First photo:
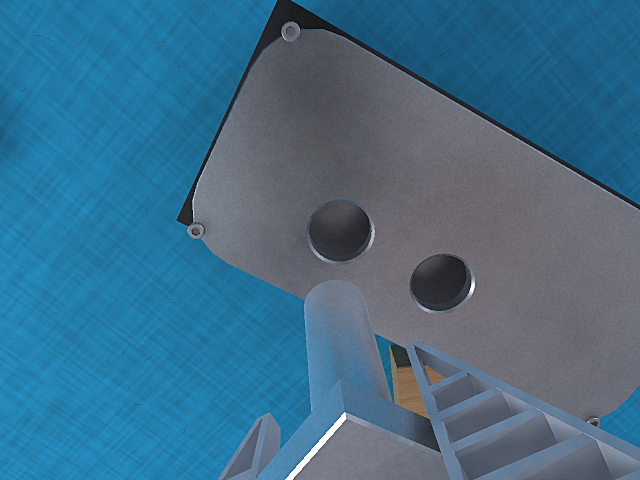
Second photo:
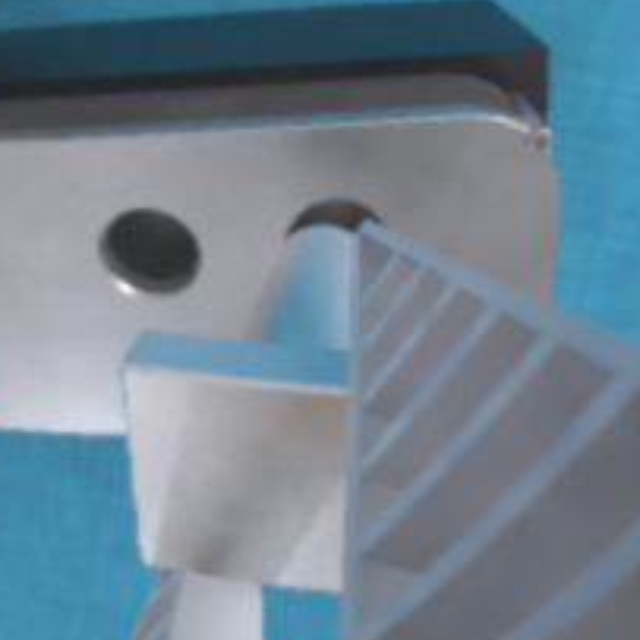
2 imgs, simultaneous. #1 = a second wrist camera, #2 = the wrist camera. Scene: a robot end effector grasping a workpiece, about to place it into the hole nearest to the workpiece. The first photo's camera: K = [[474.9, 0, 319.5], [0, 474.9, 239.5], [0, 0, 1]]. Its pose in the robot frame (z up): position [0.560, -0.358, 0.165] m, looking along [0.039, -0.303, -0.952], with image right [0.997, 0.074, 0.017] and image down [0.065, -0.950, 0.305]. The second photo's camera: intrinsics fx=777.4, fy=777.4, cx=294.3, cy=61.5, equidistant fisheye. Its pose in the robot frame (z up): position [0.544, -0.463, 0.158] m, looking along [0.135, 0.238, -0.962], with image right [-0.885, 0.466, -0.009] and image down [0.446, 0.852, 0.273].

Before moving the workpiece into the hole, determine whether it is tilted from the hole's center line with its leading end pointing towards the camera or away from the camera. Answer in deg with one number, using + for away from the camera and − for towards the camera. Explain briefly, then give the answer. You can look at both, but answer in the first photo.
Leading end at (333, 301)
30 mm back along its center line: (348, 390)
If it were straight, that would be at (341, 369)
The difference has a component of 22.9 px away from the camera
At about 4.52 px/mm, that's 22.9 / 4.52 = 5.1 mm
Its rear end leans asin(5.1 / 30) = 10° that way, so its leading end points towards the camera
So: -10

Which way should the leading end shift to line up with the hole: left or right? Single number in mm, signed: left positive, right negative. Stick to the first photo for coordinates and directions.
-4.5

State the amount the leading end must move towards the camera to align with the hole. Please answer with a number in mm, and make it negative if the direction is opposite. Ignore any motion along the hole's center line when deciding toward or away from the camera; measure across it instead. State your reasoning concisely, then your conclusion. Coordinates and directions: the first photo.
The first photo: leading end at (333, 301), hole at (340, 232)
The second photo: leading end at (325, 267), hole at (337, 246)
Let g be the gap along the axis, d the offset away from the first photo's camera, and s the offset to the right in the first photo
s ≈ -4.5 mm
In the first photo it looks 16.4 mm out along the axis: 0.3 g + 0.95 d + 0.05 s = 16.4
In the second photo it looks 3.0 mm out along the axis: 0.49 g - 0.71 d + 0.5 s = 3.0
Solving: g = 24.7 mm, d = 9.7 mm
So: +9.7

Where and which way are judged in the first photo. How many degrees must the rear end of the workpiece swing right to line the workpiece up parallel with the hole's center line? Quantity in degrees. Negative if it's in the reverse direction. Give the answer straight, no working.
-2
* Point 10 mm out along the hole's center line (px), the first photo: (342, 243)
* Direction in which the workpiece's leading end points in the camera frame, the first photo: [-0.07, -0.45, 0.89]
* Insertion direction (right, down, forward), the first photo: [-0.02, -0.30, 0.95]
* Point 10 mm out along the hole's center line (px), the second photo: (339, 274)
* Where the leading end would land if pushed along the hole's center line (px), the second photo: (321, 196)
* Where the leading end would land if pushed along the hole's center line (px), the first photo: (330, 266)

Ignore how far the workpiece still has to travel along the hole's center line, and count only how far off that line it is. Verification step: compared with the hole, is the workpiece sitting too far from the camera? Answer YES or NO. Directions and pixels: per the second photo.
NO

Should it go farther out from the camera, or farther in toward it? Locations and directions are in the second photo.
Farther out from the camera, 10.6 mm.

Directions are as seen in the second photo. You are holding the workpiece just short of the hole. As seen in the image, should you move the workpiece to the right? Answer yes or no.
Yes

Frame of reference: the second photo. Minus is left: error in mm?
-2.1 mm
